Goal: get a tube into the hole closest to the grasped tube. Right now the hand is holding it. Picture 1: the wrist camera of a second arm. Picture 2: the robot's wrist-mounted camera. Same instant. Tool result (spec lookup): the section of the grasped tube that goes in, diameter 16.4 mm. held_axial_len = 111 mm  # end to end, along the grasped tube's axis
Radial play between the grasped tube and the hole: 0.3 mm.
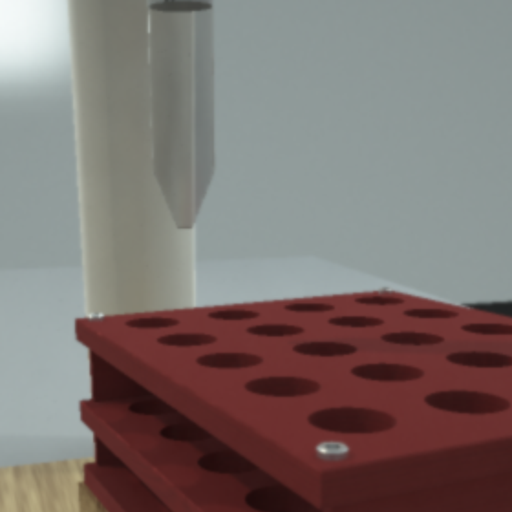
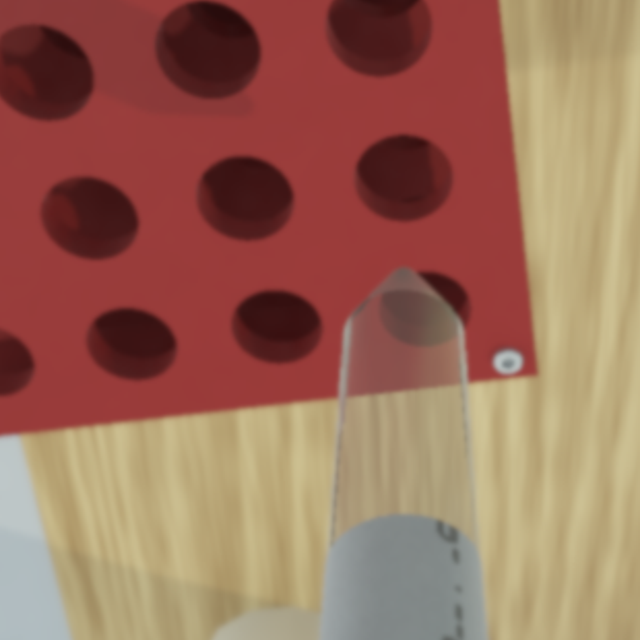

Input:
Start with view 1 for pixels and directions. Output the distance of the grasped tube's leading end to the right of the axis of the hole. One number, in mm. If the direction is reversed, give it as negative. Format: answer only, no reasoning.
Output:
0.0

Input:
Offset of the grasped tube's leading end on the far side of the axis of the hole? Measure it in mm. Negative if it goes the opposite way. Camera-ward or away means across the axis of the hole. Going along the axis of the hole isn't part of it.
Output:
0.1

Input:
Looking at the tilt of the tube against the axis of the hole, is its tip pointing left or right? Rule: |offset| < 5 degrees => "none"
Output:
none
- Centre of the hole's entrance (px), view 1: (187, 339)
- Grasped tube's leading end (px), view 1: (184, 228)
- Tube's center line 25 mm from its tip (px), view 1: (182, 130)
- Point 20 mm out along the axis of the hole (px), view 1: (185, 267)
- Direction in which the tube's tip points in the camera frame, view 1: [0.01, 0.96, 0.28]
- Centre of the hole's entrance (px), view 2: (403, 179)
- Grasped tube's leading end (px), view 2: (403, 279)
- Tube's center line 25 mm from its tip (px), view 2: (403, 387)
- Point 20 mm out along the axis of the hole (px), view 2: (403, 240)
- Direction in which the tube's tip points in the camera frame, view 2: [0.00, -0.50, 0.86]
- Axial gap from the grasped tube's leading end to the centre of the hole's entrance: 30.6 mm
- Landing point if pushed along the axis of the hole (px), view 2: (403, 179)
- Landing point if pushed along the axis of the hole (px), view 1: (187, 339)
